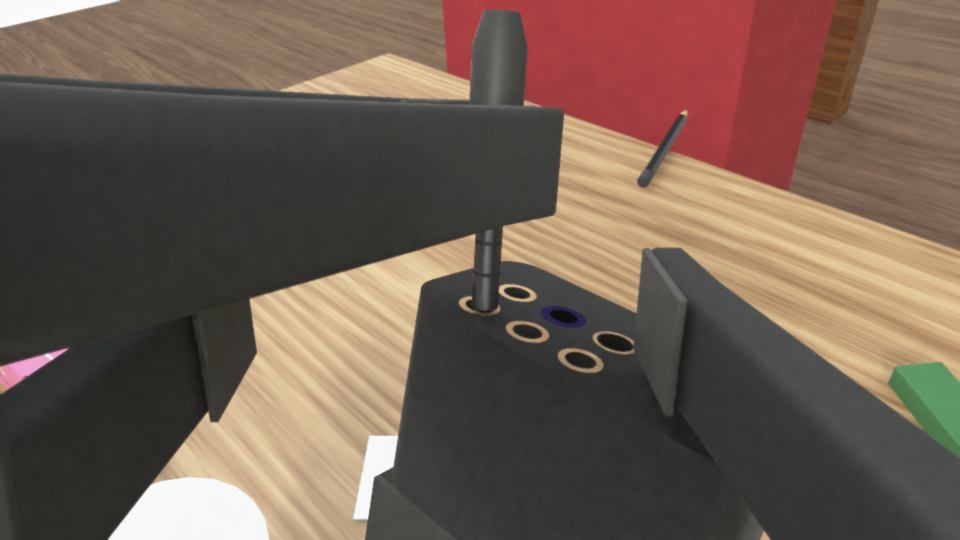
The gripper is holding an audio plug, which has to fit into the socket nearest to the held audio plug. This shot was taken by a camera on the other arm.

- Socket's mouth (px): [479, 305]
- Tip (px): [484, 309]
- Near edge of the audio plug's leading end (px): [483, 312]
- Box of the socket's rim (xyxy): [465, 299, 493, 312]
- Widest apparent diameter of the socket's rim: 29 px
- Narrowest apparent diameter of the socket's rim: 12 px
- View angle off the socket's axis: 64.9°

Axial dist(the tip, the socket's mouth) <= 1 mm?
Yes
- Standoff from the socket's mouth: 1 mm
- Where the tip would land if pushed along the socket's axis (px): [484, 311]

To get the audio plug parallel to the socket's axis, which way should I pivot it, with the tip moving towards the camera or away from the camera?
Away

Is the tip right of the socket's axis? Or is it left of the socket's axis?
Right

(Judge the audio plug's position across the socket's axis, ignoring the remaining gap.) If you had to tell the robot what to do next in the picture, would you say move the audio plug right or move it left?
I'd say move it left.

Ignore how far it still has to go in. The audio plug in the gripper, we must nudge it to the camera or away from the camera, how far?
Away from the camera, 3 mm.

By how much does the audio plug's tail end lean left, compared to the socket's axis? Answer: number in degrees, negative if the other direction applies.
+7.3

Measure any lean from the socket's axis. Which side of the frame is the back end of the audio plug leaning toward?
Left
